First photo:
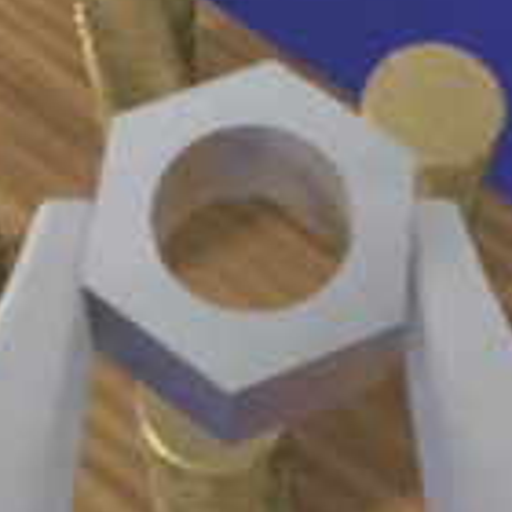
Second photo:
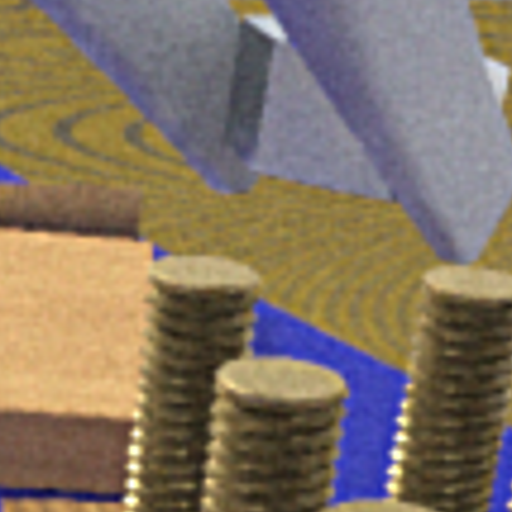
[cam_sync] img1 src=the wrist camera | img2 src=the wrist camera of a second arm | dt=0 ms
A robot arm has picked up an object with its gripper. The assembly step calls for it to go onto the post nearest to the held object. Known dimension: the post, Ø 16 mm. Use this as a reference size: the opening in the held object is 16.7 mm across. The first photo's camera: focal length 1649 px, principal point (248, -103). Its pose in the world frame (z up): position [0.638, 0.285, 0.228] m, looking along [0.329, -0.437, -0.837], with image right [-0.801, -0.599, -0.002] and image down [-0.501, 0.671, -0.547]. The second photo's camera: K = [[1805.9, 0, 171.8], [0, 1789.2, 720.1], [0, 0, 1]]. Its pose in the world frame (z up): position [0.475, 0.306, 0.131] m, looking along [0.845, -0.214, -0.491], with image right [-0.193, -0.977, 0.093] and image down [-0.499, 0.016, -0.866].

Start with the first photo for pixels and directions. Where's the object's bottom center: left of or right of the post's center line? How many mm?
Right, 3.5 mm
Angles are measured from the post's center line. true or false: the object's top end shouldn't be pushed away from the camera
true
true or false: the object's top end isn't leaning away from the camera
false
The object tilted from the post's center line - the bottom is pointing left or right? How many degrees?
Left, 2°
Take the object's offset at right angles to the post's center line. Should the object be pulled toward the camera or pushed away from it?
pulled
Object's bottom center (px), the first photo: (248, 282)
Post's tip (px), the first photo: (214, 392)
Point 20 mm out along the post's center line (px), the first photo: (209, 326)
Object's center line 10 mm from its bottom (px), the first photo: (251, 234)
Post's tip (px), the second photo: (282, 377)
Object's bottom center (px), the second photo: (348, 170)
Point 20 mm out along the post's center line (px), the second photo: (305, 205)
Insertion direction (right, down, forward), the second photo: [-0.09, 0.87, 0.49]
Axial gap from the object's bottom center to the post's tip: 24.3 mm
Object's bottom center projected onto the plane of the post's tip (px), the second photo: (319, 381)
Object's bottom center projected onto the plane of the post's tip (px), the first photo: (248, 367)
